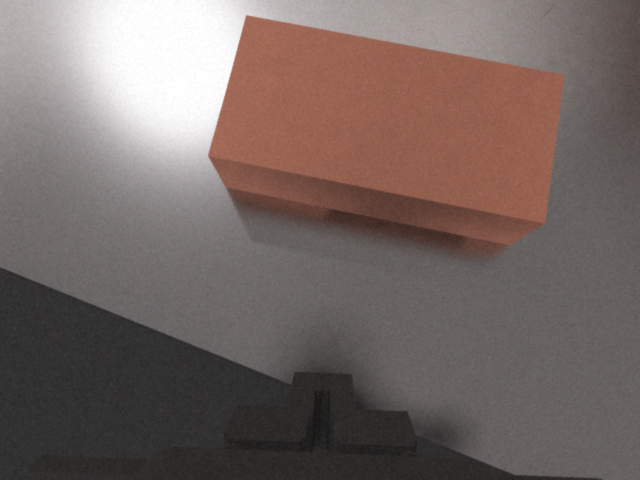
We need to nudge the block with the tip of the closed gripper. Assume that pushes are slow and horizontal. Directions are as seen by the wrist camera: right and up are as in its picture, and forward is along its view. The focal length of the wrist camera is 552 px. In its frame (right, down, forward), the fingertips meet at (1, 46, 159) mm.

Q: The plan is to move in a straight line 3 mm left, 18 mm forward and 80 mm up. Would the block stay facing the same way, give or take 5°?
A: No
